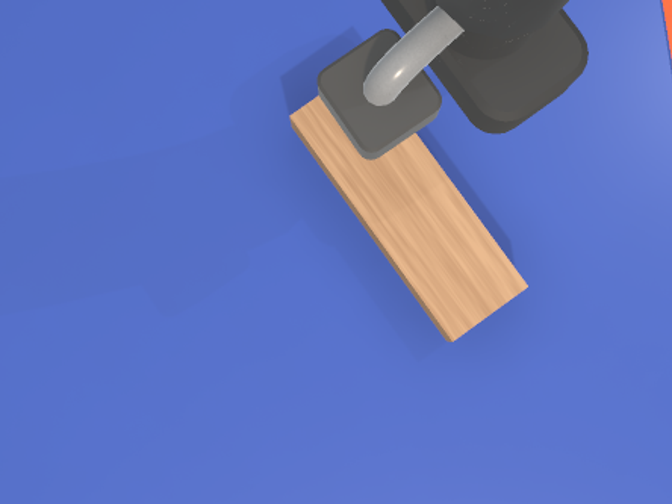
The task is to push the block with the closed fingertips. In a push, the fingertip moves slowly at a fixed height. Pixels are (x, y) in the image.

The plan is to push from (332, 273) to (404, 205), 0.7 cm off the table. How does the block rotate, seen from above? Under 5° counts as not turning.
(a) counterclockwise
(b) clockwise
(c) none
c
